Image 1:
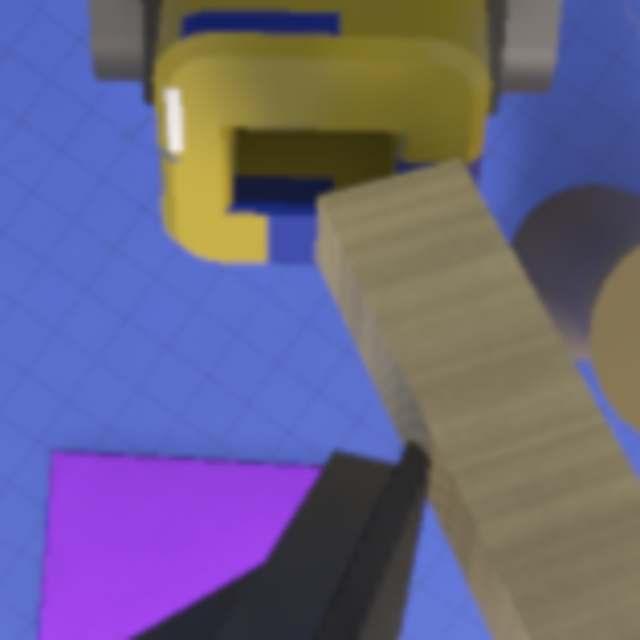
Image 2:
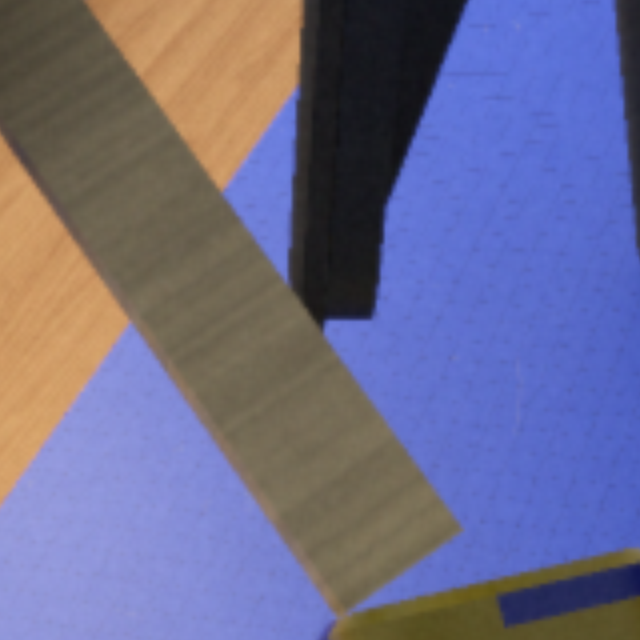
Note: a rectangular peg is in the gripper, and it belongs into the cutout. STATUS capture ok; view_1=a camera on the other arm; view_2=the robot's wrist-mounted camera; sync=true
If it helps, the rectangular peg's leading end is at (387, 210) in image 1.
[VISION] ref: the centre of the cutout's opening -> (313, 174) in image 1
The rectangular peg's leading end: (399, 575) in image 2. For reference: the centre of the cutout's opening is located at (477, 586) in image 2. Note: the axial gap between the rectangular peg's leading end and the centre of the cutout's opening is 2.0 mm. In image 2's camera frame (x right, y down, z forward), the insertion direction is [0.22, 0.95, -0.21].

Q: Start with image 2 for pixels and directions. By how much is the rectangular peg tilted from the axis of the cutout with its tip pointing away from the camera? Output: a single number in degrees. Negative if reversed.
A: 3.6
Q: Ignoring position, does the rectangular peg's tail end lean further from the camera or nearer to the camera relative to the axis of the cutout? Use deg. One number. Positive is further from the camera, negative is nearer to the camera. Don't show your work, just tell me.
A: -3.6
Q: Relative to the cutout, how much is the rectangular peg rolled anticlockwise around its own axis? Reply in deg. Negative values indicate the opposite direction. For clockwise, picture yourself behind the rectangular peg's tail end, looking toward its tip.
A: 0.0
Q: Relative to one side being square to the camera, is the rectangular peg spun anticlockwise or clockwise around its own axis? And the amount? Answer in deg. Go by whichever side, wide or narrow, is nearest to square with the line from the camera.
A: 9.3° anticlockwise
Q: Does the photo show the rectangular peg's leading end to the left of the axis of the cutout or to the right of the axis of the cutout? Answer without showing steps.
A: Left
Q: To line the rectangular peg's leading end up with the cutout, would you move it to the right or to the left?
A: Right
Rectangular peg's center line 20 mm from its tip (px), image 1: (517, 464)
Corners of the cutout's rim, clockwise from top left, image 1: (229, 132), (399, 137), (394, 214), (230, 209)
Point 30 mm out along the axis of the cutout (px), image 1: (299, 599)
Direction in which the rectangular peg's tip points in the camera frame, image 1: [-0.36, -0.68, 0.65]
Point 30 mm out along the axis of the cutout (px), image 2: (369, 169)
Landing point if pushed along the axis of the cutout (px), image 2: (406, 603)
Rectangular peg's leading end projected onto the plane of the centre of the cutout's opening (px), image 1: (387, 187)
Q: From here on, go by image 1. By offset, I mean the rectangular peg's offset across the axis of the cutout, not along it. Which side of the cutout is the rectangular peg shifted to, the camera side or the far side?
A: The far side, 1 mm.
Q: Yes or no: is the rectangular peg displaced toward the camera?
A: No
